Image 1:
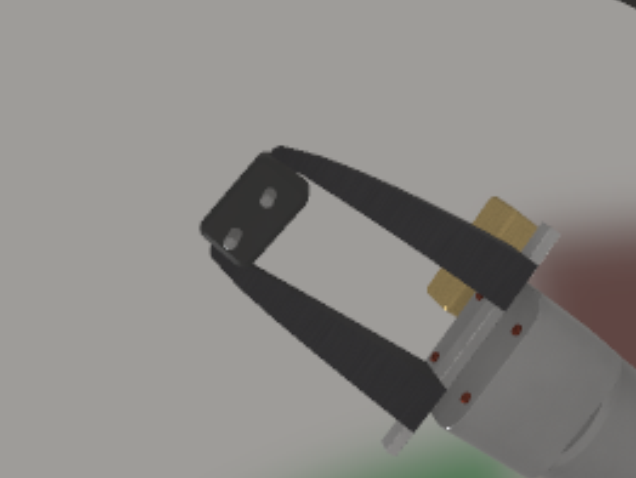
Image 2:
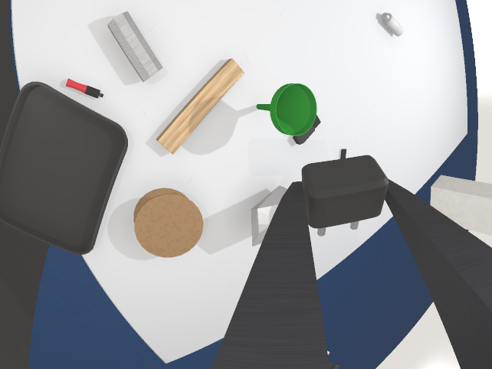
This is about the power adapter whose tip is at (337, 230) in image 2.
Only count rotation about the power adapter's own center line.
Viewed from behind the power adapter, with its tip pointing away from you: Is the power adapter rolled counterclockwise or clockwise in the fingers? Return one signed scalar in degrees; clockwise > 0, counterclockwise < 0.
-8
